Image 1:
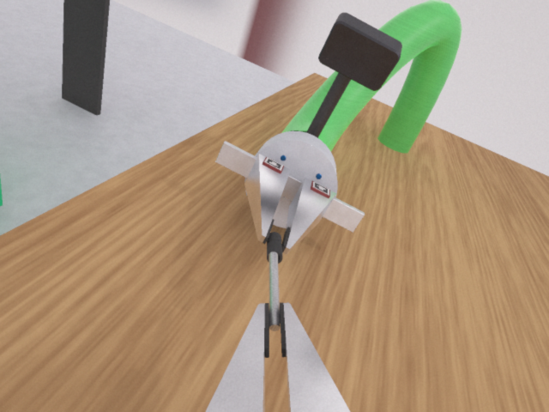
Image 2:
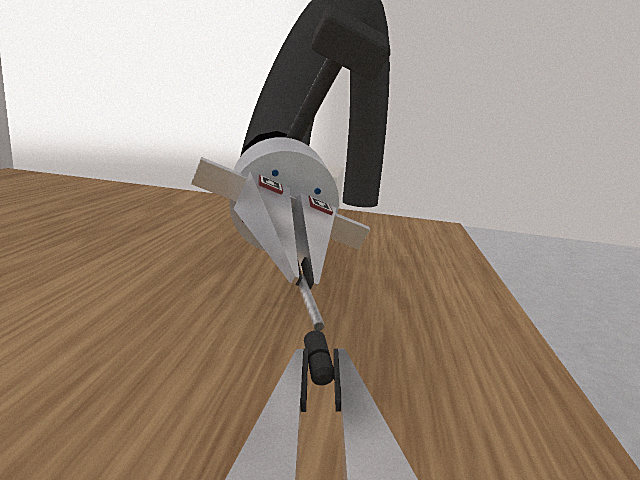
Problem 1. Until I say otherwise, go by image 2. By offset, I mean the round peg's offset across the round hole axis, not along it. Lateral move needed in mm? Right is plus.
-3 mm

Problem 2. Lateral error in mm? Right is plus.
3 mm

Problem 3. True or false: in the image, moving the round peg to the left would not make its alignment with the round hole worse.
True

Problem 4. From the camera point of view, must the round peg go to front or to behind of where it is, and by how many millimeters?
To behind, 3 mm

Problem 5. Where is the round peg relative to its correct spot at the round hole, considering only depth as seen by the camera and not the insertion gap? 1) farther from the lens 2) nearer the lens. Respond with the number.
2

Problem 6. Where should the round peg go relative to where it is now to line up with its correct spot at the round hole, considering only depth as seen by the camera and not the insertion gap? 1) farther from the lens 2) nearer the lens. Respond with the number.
1

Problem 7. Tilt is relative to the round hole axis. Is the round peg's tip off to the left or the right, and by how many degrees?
The right, 4°

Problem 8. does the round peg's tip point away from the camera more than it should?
no

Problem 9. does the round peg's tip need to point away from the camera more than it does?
yes
